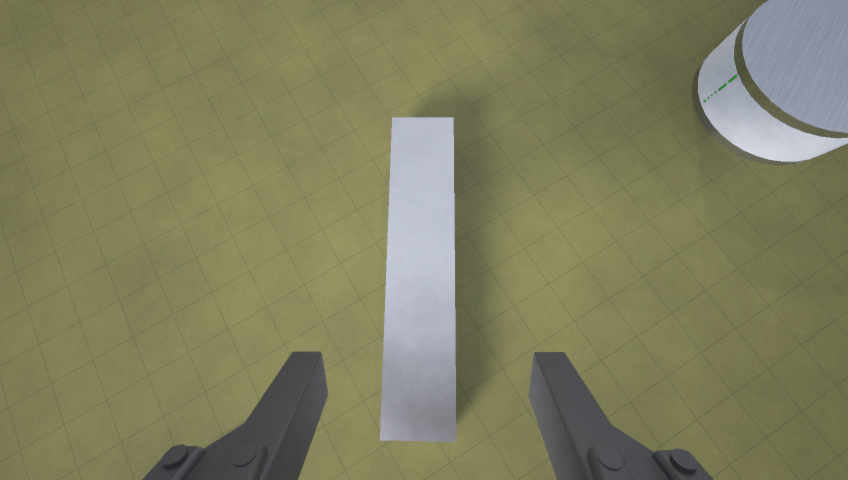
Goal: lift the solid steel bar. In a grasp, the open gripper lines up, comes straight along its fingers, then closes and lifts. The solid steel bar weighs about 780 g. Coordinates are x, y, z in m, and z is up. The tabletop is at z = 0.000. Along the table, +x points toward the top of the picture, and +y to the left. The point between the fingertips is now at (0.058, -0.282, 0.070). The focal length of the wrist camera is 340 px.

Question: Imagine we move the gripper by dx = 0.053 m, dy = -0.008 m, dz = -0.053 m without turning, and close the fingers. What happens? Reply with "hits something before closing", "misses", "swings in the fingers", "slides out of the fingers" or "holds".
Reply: holds

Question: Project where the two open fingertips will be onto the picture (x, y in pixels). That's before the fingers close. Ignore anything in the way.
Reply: (379, 247) and (509, 246)

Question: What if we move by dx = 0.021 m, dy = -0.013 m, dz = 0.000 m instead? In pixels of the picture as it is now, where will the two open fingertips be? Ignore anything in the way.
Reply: (366, 307) and (564, 307)

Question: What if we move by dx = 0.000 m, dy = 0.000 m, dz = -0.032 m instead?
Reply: (348, 362) and (509, 363)

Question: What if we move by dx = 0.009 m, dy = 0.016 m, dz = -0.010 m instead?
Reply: (290, 343) and (474, 343)

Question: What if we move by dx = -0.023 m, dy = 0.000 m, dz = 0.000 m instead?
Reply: (320, 453) and (536, 455)

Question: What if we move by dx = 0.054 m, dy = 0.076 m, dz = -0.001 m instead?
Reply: (131, 216) and (308, 214)

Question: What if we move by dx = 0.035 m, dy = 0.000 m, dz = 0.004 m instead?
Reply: (328, 265) and (526, 264)

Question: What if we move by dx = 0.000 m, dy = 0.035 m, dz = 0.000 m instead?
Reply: (219, 374) and (421, 374)

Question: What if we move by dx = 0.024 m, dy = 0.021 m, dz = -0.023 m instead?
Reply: (295, 301) and (457, 301)
